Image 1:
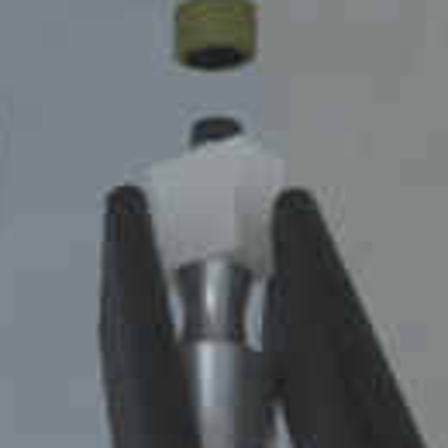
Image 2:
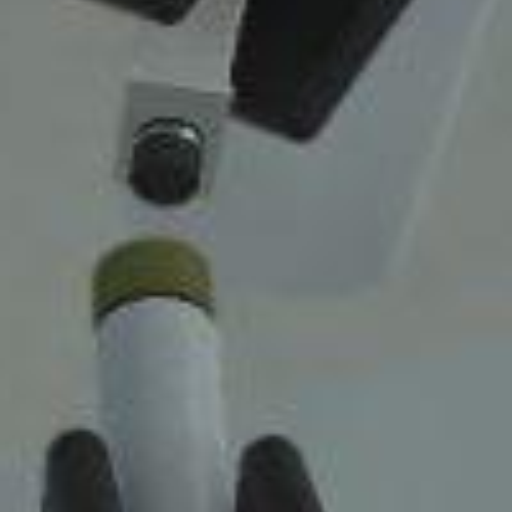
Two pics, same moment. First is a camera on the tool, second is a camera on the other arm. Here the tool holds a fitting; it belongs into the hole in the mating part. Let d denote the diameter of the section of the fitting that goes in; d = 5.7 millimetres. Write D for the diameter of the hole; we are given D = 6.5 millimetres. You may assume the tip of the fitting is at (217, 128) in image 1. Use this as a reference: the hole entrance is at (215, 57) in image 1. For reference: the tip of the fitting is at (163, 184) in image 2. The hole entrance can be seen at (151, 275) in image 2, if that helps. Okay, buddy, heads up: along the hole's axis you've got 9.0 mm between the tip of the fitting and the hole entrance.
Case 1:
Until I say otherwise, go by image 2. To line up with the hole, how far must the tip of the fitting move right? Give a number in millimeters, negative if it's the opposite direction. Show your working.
Tip at (163, 184), hole at (151, 275)
Gap along the axis ≈ 9.0 mm
Pushed straight in, it lands at (168, 267)
Its miss has a component of 18.2 px right
Scale that way ≈ 12.85 px/mm
Offset = 18.2 / 12.85 = 1.4 mm
Answer: -1.4

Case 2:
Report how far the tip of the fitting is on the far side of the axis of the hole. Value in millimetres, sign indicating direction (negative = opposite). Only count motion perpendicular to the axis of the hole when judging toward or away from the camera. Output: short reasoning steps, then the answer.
Image 2: tip at (163, 184), hole at (151, 275)
Image 1: tip at (217, 128), hole at (215, 57)
Let g be the gap along the axis, d the offset away from image 2's camera, and s the offset to the right in image 2
s ≈ 1.4 mm
In image 2 it looks 7.1 mm out along the axis: 0.73 g - 0.68 d = 7.1
In image 1 it looks 7.8 mm out along the axis: 0.93 g + 0.17 d - 0.33 s = 7.8
Solving: g = 9.0 mm, d = -0.8 mm
Answer: -0.8

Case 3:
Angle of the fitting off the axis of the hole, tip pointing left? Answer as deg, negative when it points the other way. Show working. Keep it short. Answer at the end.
Tip at (163, 184)
10 mm back along its center line: (177, 93)
If it were straight, that would be at (157, 98)
The difference has a component of 20.2 px right
At about 12.23 px/mm, that's 20.2 / 12.23 = 1.7 mm
Its rear end leans asin(1.7 / 10) = 10° that way, so its tip points left
Answer: 10
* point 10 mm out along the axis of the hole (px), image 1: (217, 141)
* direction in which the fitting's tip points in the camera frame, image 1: [0.09, -0.91, 0.41]
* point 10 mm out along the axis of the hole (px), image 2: (145, 184)
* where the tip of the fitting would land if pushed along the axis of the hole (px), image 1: (215, 52)
